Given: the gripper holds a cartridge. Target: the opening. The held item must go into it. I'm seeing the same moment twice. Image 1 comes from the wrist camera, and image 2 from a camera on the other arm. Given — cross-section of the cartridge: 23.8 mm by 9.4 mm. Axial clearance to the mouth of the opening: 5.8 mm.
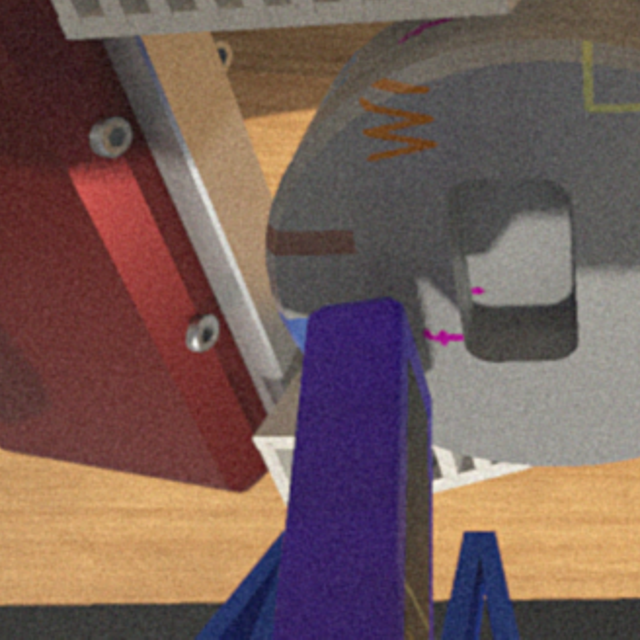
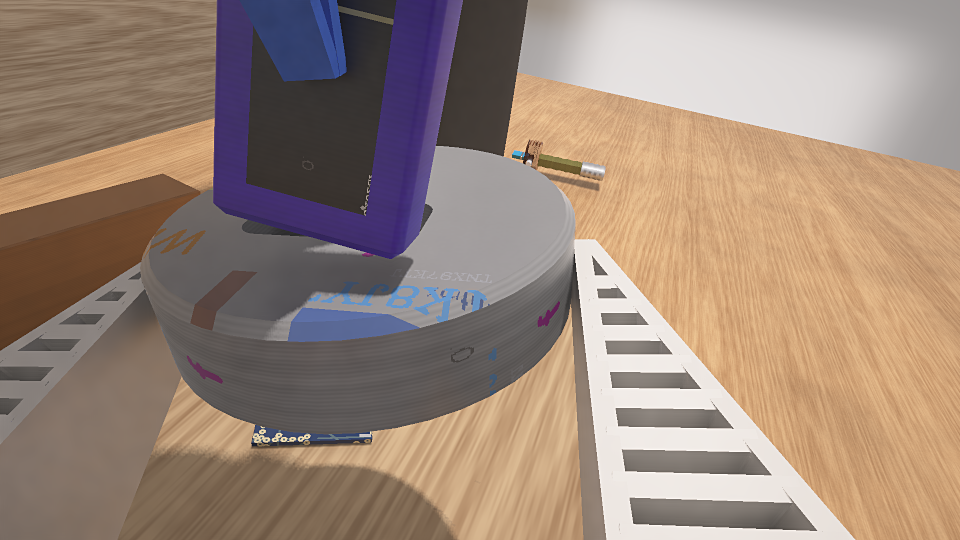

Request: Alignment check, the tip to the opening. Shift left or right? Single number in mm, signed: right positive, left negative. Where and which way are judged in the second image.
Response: +2.9

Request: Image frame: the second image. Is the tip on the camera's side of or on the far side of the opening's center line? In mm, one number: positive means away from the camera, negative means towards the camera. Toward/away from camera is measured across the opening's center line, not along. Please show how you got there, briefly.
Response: The second image: tip at [319, 227], opening at [339, 217]
The first image: tip at [375, 351], opening at [515, 277]
Let g be the gap along the axis, d the offset away from the second image's camera, and s the offset to the right in the second image
s ≈ -2.9 mm
In the second image it looks -0.9 mm out along the axis: 0.92 g + 0.4 d + 0.01 s = -0.9
In the first image it looks -14.1 mm across the axis (right is positive): 0.79 d + 0.61 s = -14.1
Solving: g = 5.8 mm, d = -15.6 mm
Answer: -15.6

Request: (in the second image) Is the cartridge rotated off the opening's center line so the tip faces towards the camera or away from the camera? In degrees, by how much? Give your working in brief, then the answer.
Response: If it were straight, the cartridge would be seen about 66° from end-on
It's seen about 68° from end-on
Its rear end leans 68 - 66 = 2° away from the camera, so its tip points towards the camera
Answer: 2° towards

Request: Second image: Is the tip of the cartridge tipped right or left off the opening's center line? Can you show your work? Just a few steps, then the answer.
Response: Tip at [319, 227]
20 mm back along its center line: [336, 60]
If it were straight, that would be at [284, 58]
The difference has a component of 51.9 px right
At about 9.55 px/mm, that's 51.9 / 9.55 = 5.4 mm
Its rear end leans asin(5.4 / 20) = 16° that way, so its tip points left
Answer: left
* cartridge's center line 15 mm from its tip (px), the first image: [369, 495]
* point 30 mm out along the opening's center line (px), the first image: [481, 542]
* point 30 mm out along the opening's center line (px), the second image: [299, 2]
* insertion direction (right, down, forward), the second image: [0.04, 0.86, 0.51]
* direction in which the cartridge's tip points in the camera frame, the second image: [-0.22, 0.89, 0.40]
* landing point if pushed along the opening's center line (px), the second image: [327, 268]
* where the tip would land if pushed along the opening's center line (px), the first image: [387, 310]

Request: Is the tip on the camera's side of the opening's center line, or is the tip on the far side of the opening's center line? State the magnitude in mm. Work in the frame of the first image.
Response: 8.5 mm to the far side

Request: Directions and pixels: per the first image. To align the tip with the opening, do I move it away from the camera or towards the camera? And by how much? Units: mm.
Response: 8.5 mm towards

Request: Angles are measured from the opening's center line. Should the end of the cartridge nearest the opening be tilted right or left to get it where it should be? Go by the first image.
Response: right

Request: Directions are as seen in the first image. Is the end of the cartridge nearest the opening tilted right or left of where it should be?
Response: left
